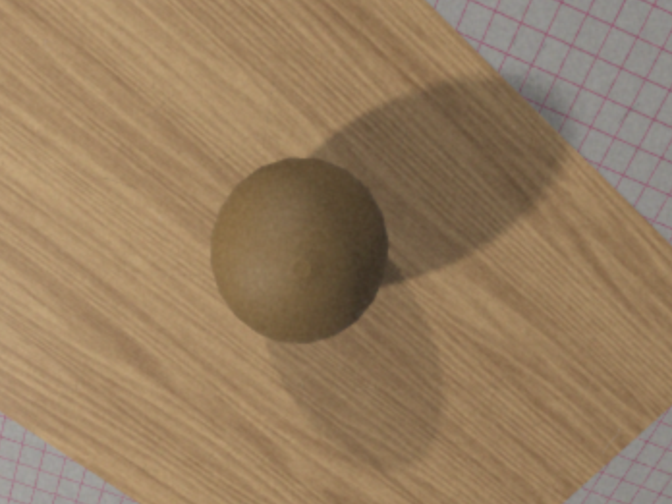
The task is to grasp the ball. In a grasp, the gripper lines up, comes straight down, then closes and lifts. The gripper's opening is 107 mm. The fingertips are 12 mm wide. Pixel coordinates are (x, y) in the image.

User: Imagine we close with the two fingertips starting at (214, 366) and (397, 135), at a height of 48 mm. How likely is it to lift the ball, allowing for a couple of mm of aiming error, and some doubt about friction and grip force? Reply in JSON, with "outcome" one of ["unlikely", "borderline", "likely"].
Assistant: {"outcome": "borderline"}
